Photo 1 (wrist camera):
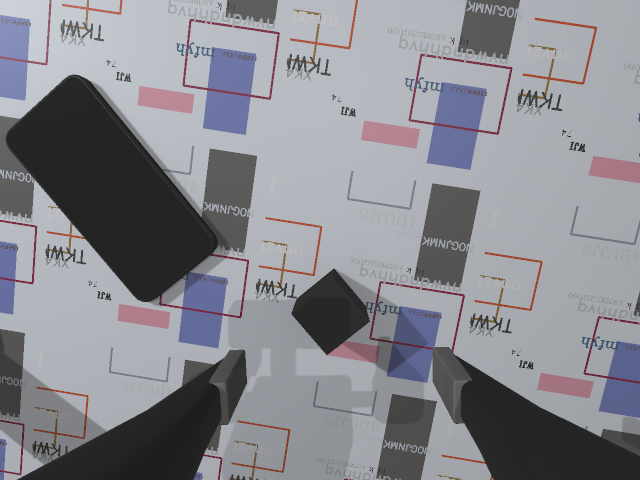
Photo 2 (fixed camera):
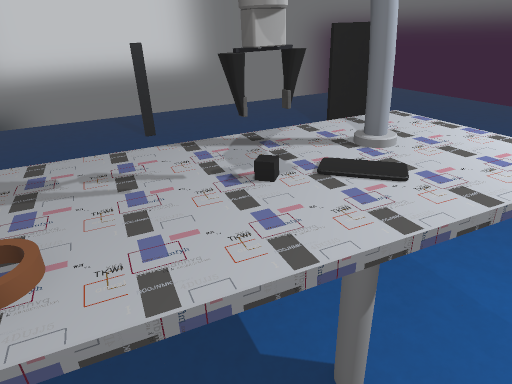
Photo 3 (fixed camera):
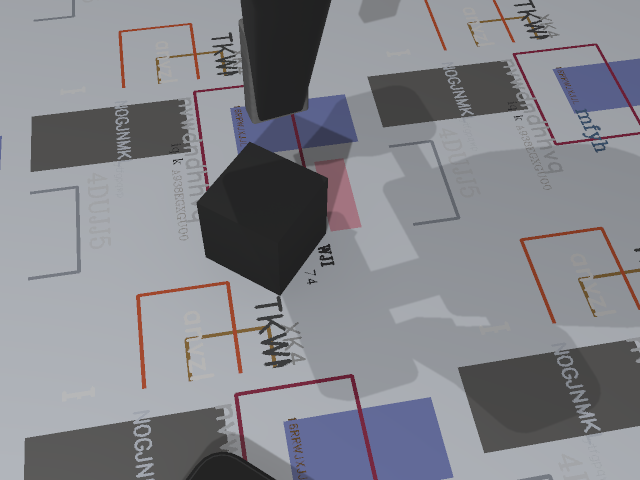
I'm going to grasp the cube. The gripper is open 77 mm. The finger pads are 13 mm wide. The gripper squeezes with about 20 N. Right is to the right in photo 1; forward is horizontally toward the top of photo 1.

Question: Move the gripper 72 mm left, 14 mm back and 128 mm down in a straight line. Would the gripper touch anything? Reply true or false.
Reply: true
